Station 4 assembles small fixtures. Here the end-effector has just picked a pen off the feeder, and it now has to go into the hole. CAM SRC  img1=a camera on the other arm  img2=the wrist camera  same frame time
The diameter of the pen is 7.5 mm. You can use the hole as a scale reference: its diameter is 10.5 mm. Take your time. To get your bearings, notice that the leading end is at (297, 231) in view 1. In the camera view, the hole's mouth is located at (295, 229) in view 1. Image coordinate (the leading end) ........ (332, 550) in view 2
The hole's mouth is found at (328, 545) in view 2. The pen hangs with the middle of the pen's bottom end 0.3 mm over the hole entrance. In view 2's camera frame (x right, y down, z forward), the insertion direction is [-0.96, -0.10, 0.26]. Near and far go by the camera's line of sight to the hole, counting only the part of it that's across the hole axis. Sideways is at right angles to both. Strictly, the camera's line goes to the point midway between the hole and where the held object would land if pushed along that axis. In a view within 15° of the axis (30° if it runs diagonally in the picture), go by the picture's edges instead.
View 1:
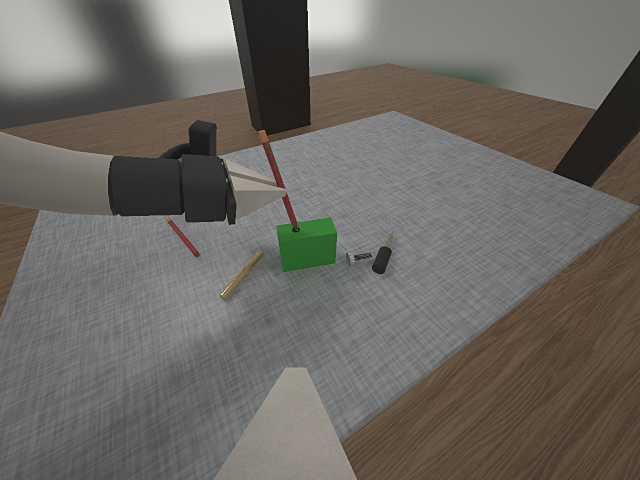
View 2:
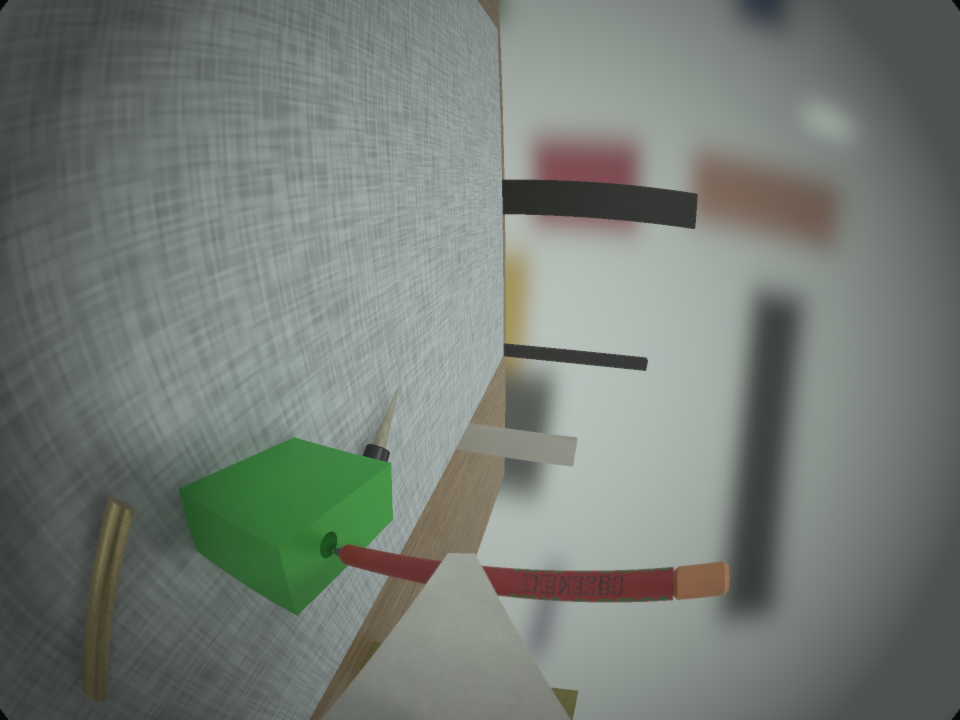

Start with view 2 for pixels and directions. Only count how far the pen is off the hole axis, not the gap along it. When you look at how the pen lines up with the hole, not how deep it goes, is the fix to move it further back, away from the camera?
No

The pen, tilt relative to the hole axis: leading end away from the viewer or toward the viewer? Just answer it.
Away

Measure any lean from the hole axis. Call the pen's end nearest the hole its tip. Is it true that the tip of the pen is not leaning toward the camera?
Yes

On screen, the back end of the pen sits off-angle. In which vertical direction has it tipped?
Up
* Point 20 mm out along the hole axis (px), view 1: (294, 217)
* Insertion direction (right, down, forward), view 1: [0.03, 0.73, 0.69]
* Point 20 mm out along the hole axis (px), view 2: (377, 563)
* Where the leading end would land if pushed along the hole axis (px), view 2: (331, 550)
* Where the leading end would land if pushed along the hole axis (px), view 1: (297, 231)
